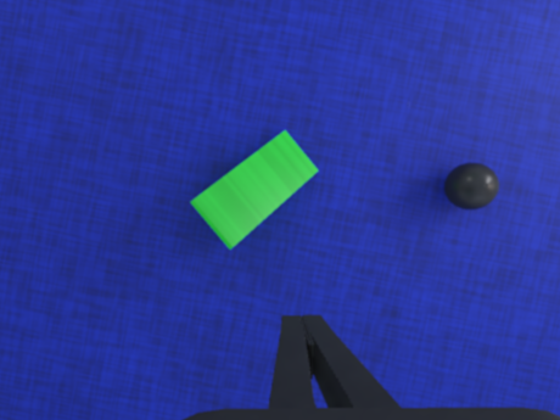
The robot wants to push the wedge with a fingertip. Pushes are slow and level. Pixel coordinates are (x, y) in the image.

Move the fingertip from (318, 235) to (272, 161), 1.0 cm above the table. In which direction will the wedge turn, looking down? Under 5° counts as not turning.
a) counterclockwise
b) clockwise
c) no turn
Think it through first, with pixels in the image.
In the image, it goes mostly up.
The center of mass is at (246, 196).
The push's line passes right of the center of mass.
Pushing up, right of the center of mass, turns it counterclockwise.
Answer: a
